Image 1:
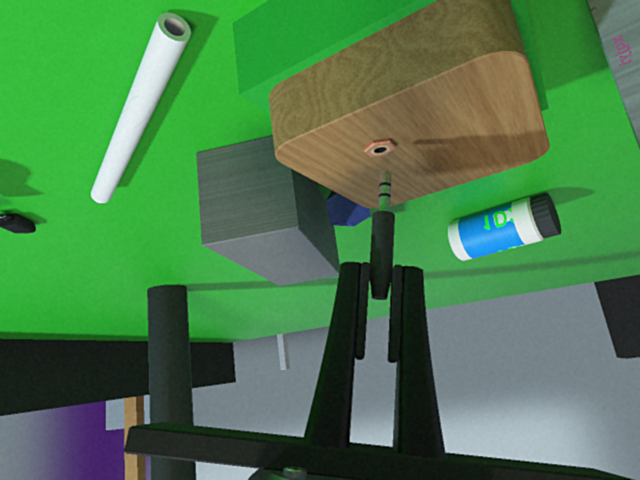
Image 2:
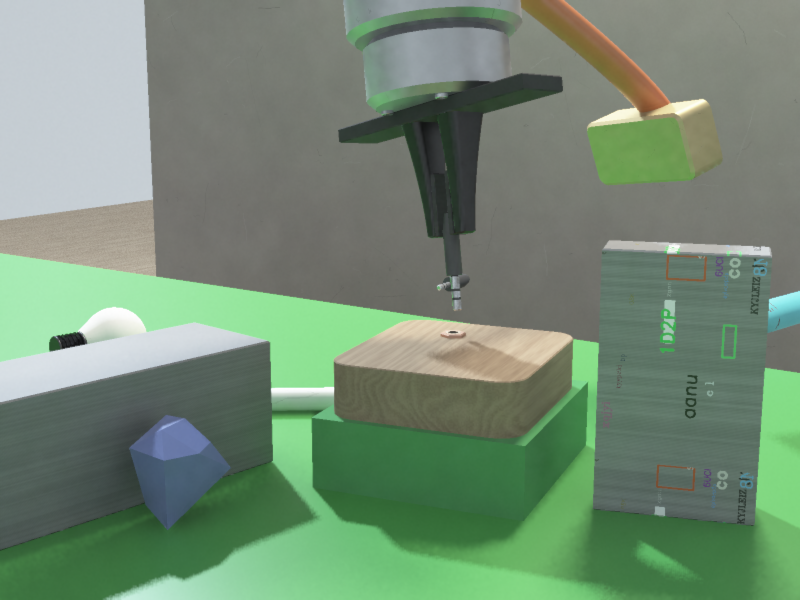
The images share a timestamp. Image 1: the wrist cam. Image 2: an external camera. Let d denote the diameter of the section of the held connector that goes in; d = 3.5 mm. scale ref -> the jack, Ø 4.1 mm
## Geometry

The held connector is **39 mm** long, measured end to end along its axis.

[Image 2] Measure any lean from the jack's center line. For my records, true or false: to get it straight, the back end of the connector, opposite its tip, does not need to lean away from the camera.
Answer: True
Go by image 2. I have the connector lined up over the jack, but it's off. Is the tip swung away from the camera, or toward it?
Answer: Toward the camera.
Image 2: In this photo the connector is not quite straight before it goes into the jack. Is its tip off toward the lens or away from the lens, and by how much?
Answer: Toward the lens, 12°
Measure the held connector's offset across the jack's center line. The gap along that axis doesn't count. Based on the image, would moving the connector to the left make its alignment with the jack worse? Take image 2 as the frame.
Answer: No
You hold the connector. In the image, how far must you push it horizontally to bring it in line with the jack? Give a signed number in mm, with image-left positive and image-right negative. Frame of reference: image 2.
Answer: +1.7 mm
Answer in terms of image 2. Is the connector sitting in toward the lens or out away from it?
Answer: out
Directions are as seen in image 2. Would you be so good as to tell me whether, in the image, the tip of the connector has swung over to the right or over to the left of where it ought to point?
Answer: It has swung 5° over to the right.
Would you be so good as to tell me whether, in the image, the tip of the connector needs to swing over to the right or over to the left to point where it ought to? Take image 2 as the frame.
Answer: It needs to swing 5° over to the left.
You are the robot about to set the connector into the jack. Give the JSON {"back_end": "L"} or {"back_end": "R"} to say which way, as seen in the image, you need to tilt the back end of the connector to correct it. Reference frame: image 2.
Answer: {"back_end": "R"}
